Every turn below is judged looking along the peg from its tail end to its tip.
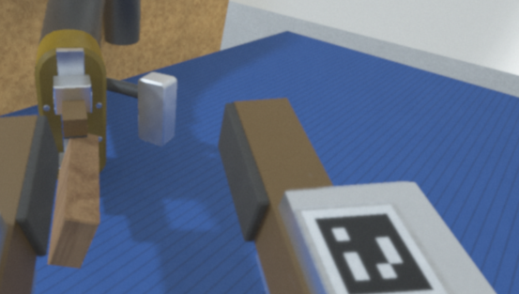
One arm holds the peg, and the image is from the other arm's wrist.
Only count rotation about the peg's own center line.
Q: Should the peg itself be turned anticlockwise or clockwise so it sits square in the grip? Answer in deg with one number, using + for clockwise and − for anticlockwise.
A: 17.2
